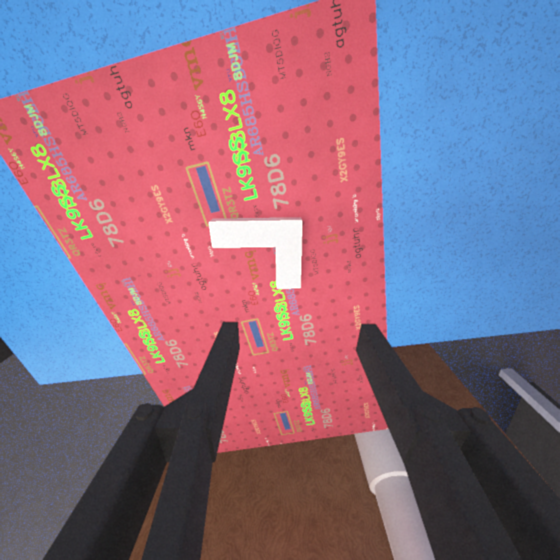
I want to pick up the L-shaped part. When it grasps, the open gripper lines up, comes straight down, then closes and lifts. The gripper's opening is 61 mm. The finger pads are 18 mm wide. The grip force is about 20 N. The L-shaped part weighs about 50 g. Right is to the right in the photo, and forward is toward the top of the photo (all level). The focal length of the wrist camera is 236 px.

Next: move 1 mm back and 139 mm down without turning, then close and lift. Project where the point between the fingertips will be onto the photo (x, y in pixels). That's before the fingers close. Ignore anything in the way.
(288, 251)

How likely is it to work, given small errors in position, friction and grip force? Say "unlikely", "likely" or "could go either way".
could go either way
